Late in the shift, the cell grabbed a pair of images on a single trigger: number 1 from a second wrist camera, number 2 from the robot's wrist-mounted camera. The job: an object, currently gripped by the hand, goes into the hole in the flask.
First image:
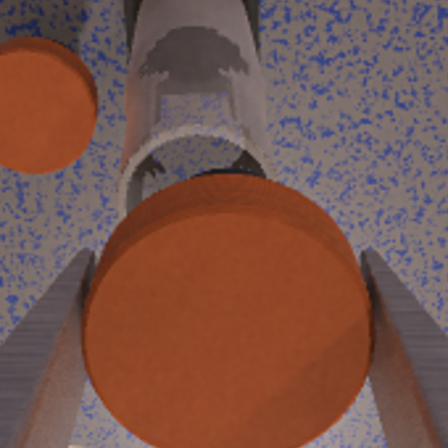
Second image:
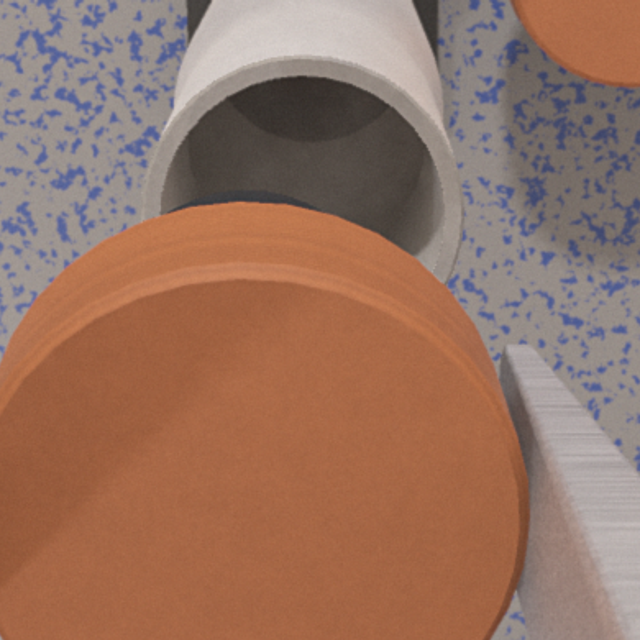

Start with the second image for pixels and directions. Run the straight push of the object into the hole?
Not yet. Tilt the object's tail end 2.4 degrees left and 5.1 degrees toward the top of the picture, pivoting on its leading end. Move the object 5.5 mm right and 5.0 mm toward the top of the picture. Then push it straight in.
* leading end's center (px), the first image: (227, 237)
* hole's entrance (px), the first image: (199, 204)
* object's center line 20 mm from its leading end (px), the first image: (227, 278)
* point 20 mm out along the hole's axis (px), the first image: (200, 244)
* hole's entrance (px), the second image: (302, 219)
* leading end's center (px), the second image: (246, 324)
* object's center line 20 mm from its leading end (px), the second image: (246, 403)
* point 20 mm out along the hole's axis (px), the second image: (299, 262)
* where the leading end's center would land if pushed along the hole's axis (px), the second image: (255, 259)
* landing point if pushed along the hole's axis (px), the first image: (222, 184)

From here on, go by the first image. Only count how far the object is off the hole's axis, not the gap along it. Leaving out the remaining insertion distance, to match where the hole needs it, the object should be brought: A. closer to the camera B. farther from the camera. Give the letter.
B

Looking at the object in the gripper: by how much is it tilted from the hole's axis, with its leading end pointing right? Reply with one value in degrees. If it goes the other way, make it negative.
2.2
